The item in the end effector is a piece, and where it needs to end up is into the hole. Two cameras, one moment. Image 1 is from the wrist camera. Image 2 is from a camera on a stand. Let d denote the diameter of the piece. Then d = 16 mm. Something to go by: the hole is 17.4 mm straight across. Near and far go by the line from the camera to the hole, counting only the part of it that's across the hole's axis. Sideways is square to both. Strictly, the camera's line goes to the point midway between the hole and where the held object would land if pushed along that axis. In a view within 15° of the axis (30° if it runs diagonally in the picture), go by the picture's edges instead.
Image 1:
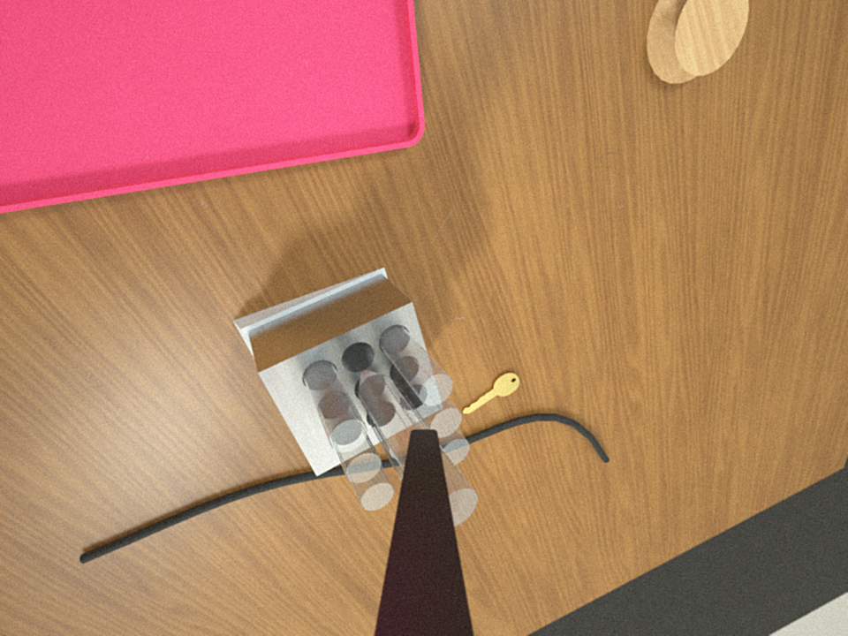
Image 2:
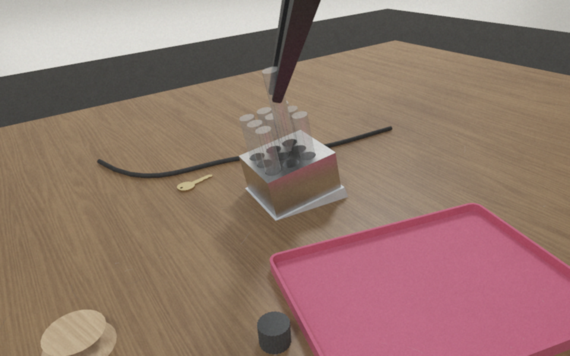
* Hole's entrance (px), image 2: (290, 163)
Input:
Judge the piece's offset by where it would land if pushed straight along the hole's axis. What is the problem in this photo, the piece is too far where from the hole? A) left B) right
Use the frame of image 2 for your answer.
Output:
B
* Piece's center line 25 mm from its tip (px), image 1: (384, 402)
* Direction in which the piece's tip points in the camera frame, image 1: [-0.44, -0.39, 0.81]
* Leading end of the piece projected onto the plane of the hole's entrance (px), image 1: (355, 358)
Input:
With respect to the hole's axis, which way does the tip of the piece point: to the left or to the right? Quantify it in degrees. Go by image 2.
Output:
1 degree right
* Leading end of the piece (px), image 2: (289, 150)
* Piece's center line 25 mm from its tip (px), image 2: (284, 129)
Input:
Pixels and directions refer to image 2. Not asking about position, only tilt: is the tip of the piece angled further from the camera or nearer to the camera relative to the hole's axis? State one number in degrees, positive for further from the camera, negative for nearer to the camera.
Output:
1
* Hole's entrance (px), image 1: (358, 357)
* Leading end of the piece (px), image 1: (364, 373)
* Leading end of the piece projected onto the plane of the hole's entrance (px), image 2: (292, 162)
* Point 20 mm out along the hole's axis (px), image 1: (371, 377)
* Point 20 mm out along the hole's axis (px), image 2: (287, 146)
